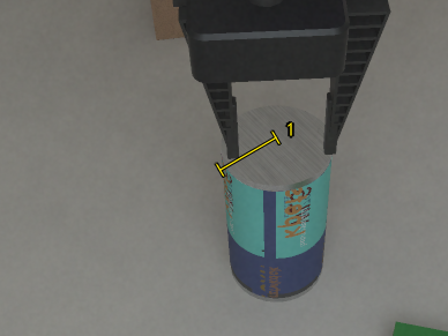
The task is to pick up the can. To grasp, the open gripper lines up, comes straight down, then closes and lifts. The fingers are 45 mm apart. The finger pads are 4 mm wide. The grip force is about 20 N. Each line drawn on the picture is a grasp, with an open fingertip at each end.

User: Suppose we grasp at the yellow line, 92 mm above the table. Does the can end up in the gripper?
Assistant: No
